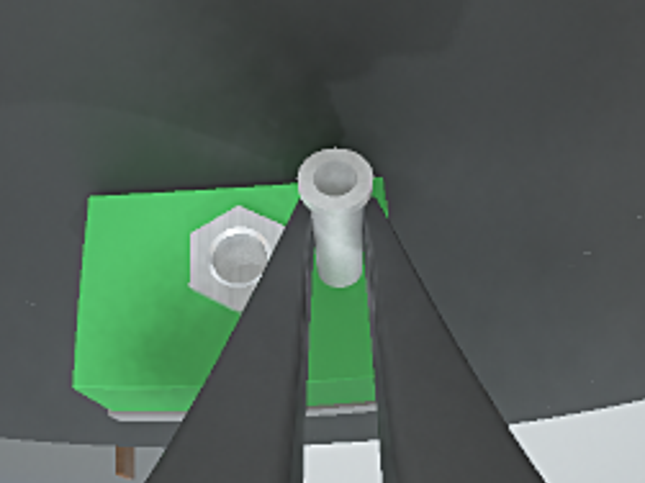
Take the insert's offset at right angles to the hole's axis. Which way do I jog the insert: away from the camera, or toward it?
away

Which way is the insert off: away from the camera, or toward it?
toward

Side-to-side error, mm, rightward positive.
20.3 mm

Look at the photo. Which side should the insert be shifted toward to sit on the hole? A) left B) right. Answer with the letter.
A

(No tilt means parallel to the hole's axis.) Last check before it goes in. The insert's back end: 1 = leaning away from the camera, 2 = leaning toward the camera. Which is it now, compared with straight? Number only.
1

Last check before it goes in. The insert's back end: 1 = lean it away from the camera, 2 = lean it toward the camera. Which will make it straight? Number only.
2

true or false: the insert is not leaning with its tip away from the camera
true
